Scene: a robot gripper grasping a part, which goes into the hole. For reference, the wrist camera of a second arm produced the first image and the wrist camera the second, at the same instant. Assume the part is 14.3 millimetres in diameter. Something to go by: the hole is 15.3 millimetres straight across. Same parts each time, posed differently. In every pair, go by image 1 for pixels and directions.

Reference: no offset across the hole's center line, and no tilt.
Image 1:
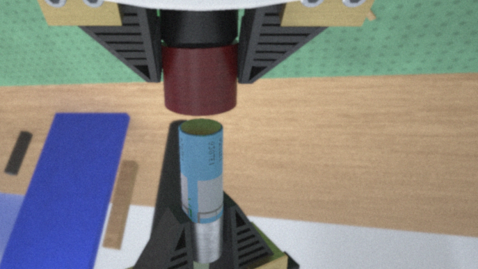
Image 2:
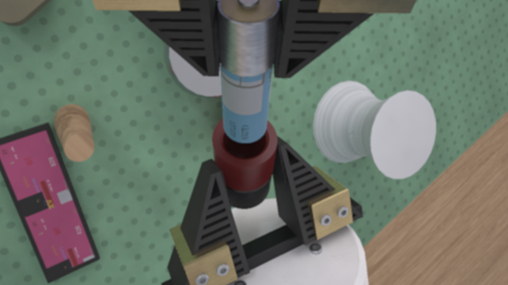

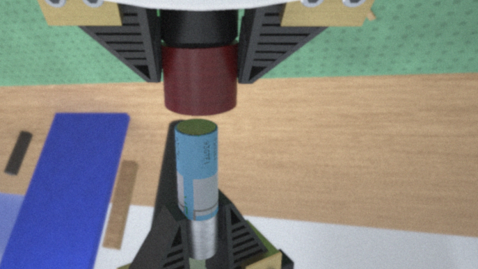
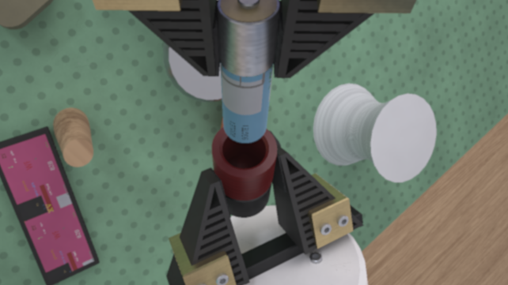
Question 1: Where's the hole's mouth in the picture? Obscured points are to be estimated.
(200, 102)

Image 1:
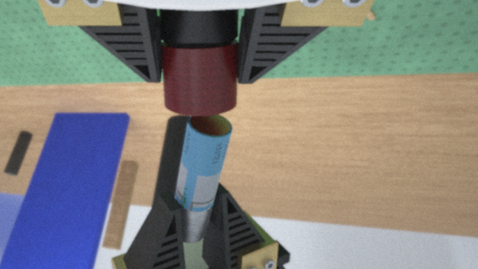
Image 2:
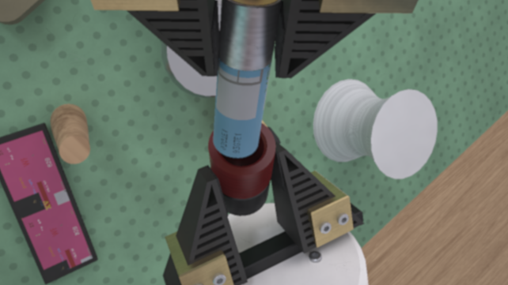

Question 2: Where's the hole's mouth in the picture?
(200, 102)

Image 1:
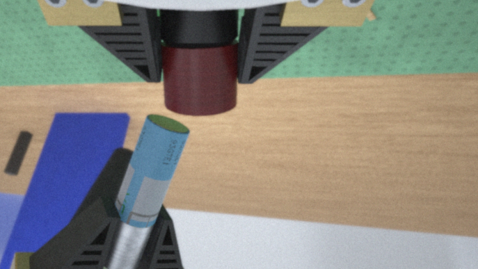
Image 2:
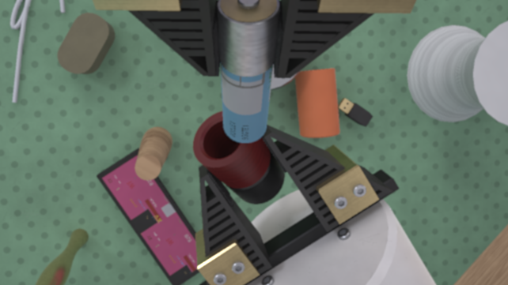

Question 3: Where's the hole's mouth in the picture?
(200, 102)

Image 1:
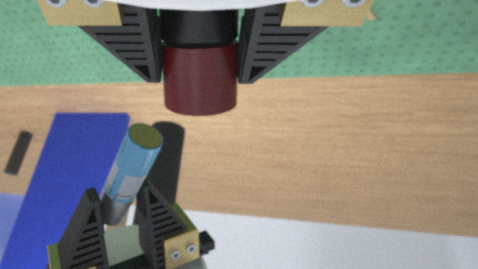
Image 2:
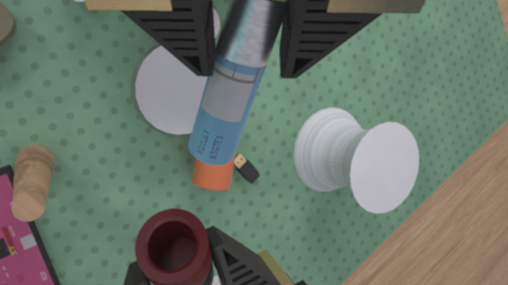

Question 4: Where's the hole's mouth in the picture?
(200, 102)
